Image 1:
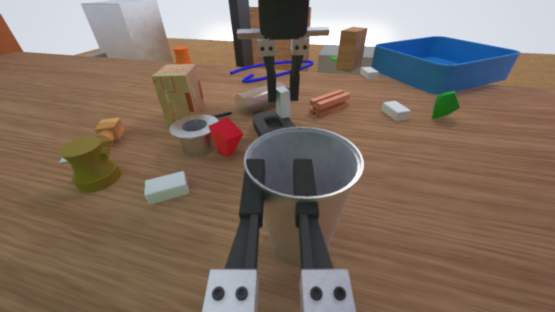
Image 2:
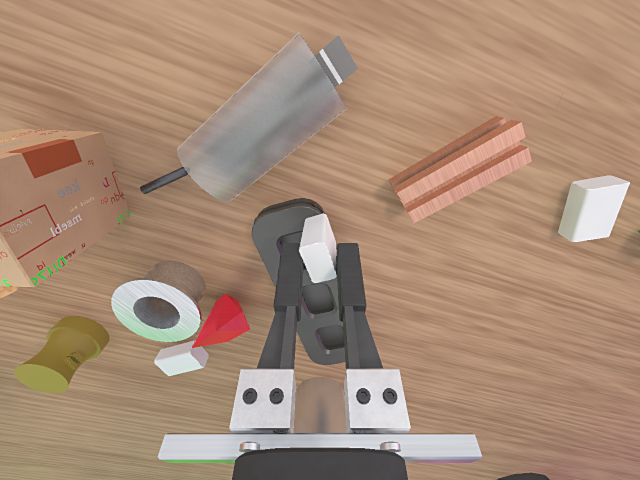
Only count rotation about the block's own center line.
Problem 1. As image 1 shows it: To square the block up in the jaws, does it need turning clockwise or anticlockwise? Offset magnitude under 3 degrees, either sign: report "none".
clockwise
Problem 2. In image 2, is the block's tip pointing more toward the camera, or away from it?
away
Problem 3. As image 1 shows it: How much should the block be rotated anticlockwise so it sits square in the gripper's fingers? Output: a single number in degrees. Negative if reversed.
-18.4
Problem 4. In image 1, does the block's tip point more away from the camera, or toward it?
away
